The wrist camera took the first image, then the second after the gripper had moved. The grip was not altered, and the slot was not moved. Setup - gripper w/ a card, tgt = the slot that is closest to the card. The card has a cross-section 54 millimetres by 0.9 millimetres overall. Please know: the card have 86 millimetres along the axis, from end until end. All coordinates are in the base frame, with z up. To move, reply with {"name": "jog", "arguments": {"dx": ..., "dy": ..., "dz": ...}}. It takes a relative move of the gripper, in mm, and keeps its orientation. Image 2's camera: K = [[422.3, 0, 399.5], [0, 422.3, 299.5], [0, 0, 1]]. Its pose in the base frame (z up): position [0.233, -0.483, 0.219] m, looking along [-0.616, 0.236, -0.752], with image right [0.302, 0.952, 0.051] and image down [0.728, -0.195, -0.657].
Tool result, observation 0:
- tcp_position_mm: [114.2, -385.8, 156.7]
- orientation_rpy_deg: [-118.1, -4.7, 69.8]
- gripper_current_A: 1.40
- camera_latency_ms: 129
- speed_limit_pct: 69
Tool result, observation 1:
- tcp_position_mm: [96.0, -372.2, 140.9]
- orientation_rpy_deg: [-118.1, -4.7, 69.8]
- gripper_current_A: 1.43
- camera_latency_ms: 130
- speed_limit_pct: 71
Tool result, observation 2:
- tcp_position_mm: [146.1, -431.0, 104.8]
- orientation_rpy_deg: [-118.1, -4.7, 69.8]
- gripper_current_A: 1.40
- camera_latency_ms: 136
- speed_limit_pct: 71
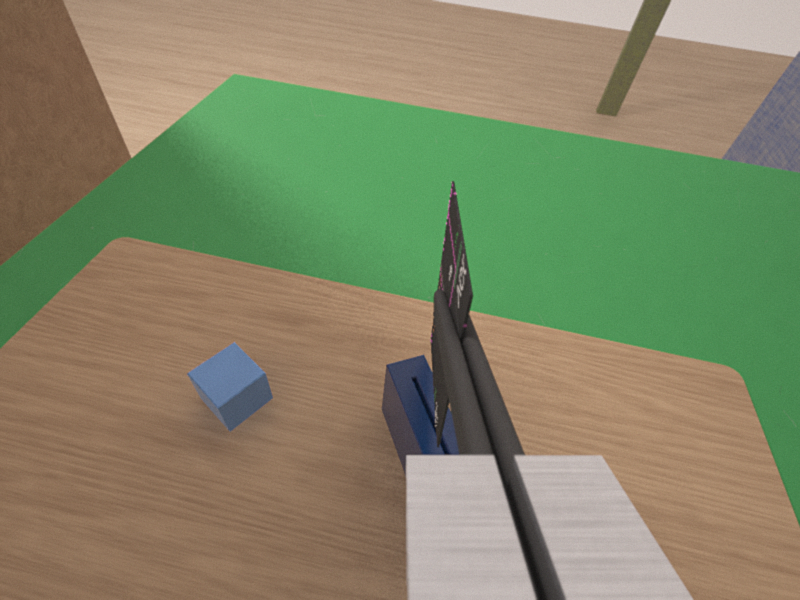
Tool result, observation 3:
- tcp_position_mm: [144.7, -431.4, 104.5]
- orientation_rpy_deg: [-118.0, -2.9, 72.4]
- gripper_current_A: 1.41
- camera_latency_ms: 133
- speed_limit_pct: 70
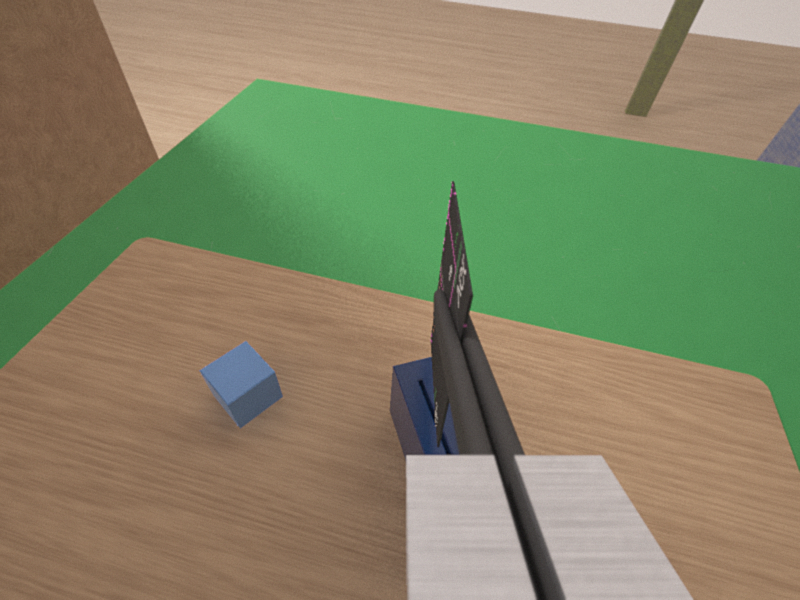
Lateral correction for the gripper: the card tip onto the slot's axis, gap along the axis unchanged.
{"name": "jog", "arguments": {"dx": 17.6, "dy": -2.3, "dz": 0.0}}
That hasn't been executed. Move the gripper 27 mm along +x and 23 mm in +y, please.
{"name": "jog", "arguments": {"dx": 27.0, "dy": 23.0, "dz": 0.0}}
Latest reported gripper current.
1.41 A
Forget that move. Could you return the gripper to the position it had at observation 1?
{"name": "jog", "arguments": {"dx": -48.7, "dy": 59.2, "dz": 36.4}}
